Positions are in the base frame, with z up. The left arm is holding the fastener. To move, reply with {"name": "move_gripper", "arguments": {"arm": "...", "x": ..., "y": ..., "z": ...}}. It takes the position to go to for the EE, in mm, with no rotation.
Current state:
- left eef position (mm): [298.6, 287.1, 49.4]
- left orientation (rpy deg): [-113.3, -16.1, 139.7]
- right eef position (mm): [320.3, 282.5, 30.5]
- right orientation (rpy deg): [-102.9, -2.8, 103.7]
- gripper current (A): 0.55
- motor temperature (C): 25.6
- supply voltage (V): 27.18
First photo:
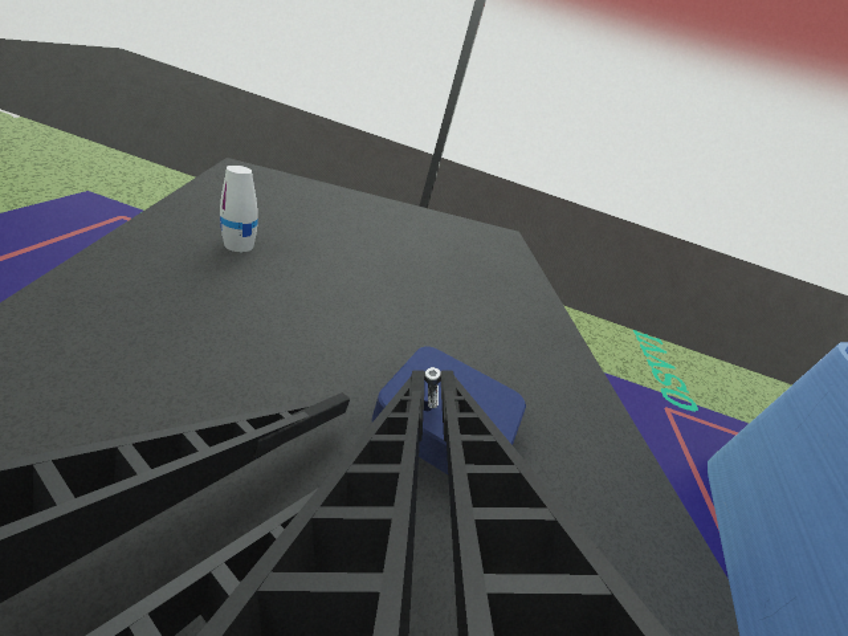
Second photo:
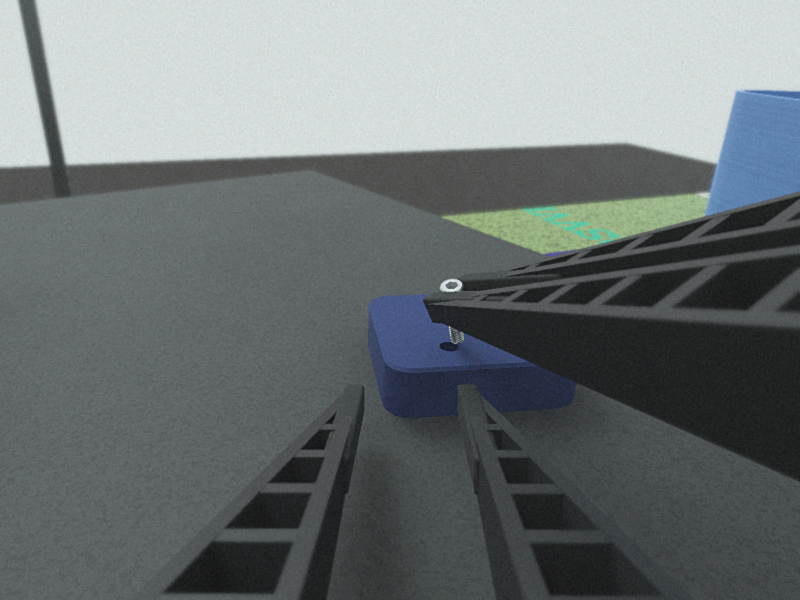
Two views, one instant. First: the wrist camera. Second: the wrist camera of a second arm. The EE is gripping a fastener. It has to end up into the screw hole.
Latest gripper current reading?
0.55 A

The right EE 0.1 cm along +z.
{"name": "move_gripper", "arguments": {"arm": "right", "x": 320.3, "y": 282.5, "z": 31.5}}

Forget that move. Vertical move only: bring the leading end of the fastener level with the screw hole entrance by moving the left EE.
{"name": "move_gripper", "arguments": {"arm": "left", "x": 298.6, "y": 287.1, "z": 47.6}}
